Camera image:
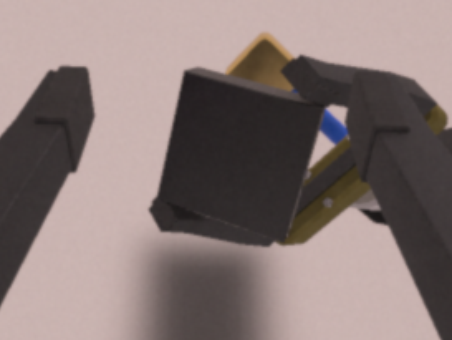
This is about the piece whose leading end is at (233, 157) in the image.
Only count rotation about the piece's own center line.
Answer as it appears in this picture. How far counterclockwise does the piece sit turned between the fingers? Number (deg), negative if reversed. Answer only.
+30
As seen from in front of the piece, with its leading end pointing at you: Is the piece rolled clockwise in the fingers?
No
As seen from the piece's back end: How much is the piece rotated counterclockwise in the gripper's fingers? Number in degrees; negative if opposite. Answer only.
-30
